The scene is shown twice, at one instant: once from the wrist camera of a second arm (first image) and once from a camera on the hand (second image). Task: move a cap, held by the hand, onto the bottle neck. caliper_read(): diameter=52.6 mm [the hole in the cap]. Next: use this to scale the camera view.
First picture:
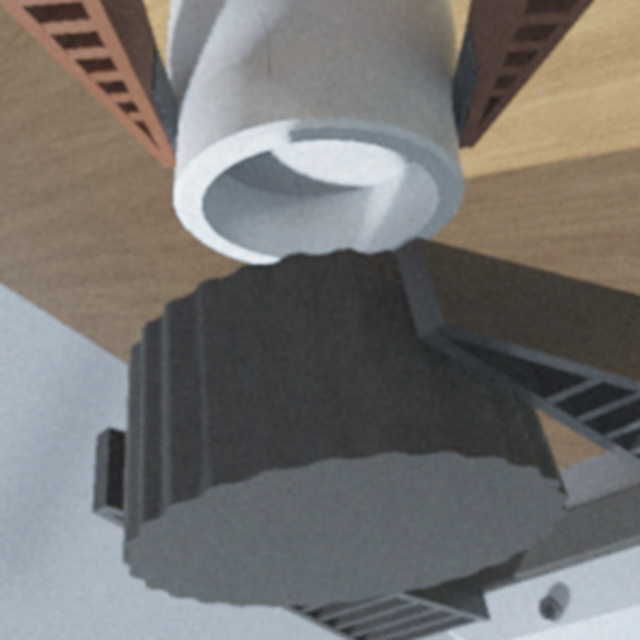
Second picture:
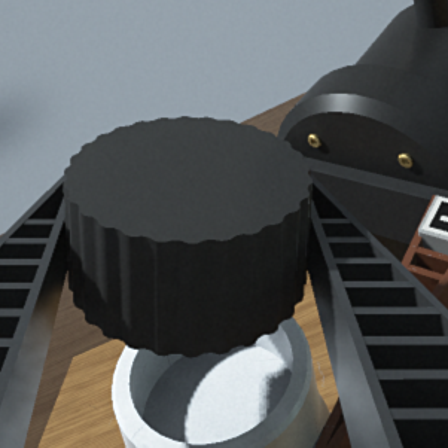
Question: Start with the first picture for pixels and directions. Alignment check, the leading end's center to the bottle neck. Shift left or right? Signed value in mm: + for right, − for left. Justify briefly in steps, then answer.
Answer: Leading end at [314, 362], bottle neck at [318, 209]
Gap along the axis ≈ 28.7 mm
Pushed straight on, it lands at [307, 203]
Its miss has a component of 9.9 px left
Scale that way ≈ 5.63 px/mm
Offset = 9.9 / 5.63 = 1.8 mm
Answer: 1.8

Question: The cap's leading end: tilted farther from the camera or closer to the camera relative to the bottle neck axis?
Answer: Farther

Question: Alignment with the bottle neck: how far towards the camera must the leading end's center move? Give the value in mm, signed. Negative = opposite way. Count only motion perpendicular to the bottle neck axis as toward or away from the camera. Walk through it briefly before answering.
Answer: The first picture: leading end at [314, 362], bottle neck at [318, 209]
The second picture: leading end at [187, 266], bottle neck at [210, 364]
Let g be the gap along the axis, d the offset away from the first picture's camera, and s the offset to the right in the first picture
s ≈ -1.8 mm
In the first picture it looks 23.8 mm out along the axis: 0.87 g + 0.5 d = 23.8
In the second picture it looks 21.7 mm out along the axis: 0.69 g - 0.48 d - 0.55 s = 21.7
Solving: g = 28.6 mm, d = -2.1 mm
Answer: -2.1
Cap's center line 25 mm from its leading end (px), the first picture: [342, 532]
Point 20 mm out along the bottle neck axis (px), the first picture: [323, 314]
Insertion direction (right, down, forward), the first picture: [0.01, -0.84, 0.54]
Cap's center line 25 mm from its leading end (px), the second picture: [188, 174]
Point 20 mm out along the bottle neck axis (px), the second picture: [194, 302]
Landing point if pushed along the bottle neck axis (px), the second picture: [209, 355]
